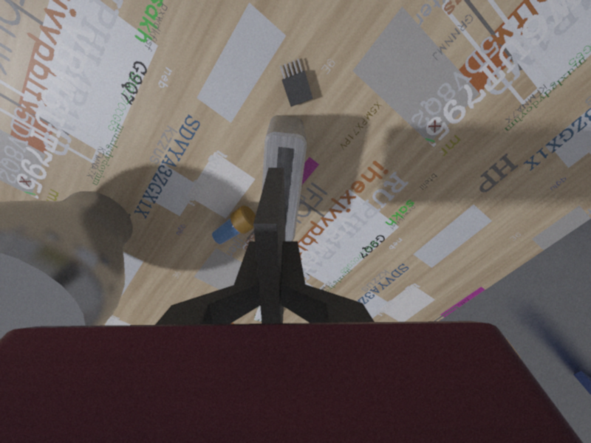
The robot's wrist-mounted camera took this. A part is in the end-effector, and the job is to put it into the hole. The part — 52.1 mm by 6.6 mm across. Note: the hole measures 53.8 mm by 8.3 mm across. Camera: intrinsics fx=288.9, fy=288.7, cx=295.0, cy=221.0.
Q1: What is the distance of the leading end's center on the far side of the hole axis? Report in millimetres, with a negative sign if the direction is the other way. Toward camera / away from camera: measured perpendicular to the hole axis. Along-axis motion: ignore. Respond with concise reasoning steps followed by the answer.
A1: Leading end at (278, 221), hole at (282, 196)
Gap along the axis ≈ 27.3 mm
Pushed straight in, it lands at (279, 195)
Its miss has a component of 0.6 px closer to the camera
Scale that way ≈ 1.64 px/mm
Offset = 0.6 / 1.64 = 0.4 mm
Answer: -0.4
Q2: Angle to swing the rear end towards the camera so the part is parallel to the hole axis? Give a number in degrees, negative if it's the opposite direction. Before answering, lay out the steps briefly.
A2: If it were straight, the part would be seen about 31° from end-on
It's seen about 29° from end-on
Its rear end leans 31 - 29 = 2° closer to the camera, so its leading end points farther from the camera
Answer: -2
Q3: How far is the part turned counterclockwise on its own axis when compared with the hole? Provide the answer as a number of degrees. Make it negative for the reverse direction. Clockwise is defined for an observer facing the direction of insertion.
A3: 6
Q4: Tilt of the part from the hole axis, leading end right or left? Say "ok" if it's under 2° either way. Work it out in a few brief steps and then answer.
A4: Leading end at (278, 221)
30 mm back along its center line: (273, 260)
If it were straight, that would be at (275, 262)
The difference has a component of 1.8 px left
At about 2.66 px/mm, that's 1.8 / 2.66 = 0.7 mm
Its rear end leans asin(0.7 / 30) = 1° that way, so its leading end points right
Answer: ok
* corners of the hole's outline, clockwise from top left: (278, 147), (294, 148), (285, 237), (271, 236)
